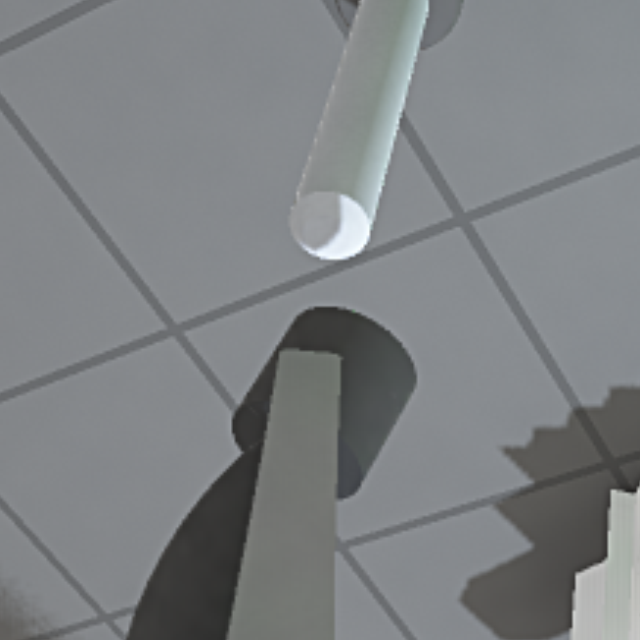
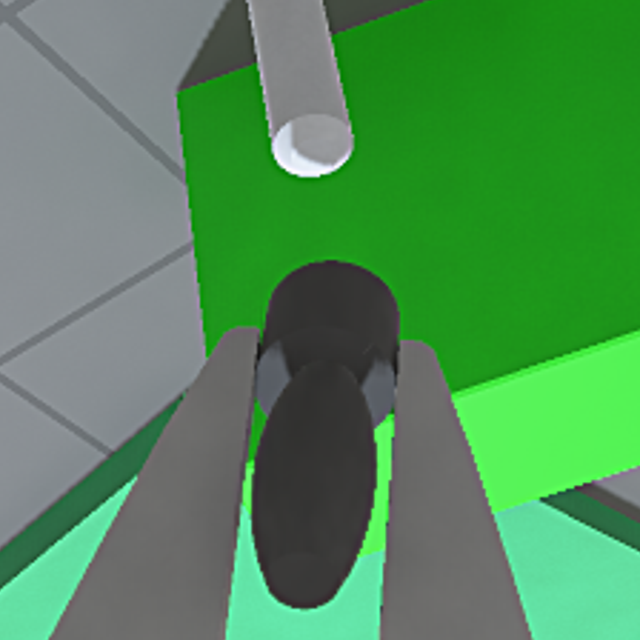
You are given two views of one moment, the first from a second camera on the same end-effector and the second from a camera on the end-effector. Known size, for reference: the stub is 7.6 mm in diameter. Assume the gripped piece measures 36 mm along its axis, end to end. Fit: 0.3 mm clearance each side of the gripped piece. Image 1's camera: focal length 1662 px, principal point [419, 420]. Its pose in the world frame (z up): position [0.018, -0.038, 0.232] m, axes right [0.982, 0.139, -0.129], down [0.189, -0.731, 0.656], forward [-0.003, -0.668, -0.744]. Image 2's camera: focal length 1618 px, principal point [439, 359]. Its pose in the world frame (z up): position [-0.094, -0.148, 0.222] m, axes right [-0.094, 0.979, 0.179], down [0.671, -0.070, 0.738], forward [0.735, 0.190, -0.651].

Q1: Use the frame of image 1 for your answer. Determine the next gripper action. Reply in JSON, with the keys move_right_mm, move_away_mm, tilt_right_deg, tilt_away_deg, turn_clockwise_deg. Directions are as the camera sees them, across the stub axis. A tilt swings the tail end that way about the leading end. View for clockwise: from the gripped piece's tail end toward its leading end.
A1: {"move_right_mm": -5.2, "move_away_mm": 0.3, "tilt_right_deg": 13, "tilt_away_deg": -14, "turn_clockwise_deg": 0}
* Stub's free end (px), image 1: [326, 235]
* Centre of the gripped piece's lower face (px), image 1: [354, 355]
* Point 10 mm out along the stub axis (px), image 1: [307, 300]
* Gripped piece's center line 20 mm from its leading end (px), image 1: [247, 532]
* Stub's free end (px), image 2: [315, 156]
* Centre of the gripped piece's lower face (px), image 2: [333, 316]
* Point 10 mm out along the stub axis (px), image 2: [329, 229]
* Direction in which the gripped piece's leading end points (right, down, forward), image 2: [0.01, -0.54, 0.84]
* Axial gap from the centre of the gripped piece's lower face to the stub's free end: 15.8 mm
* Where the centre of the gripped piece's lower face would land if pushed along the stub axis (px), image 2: [311, 197]
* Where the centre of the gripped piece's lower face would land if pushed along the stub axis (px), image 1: [381, 247]
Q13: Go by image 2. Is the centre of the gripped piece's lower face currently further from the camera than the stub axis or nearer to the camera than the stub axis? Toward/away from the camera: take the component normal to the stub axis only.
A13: Further
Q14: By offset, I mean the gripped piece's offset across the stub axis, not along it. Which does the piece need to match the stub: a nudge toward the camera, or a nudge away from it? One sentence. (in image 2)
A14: It needs a nudge toward the camera.
